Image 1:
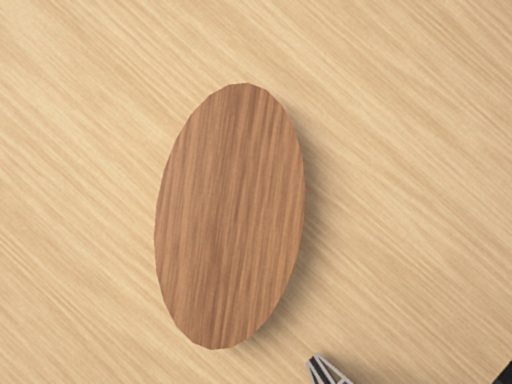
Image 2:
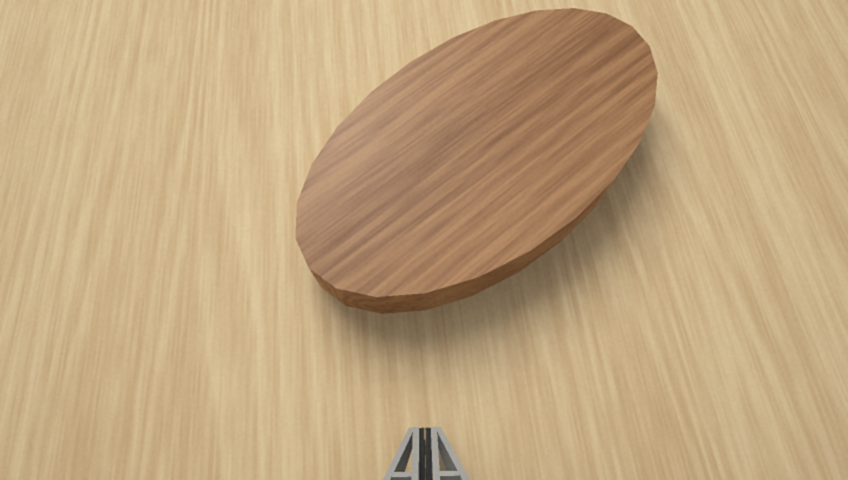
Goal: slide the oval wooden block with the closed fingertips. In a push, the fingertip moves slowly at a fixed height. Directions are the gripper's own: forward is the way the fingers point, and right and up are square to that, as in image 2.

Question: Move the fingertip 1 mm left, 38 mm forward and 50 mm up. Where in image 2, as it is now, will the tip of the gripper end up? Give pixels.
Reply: [418, 236]

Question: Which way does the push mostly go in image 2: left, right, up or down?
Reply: up

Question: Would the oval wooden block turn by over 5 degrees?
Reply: Yes
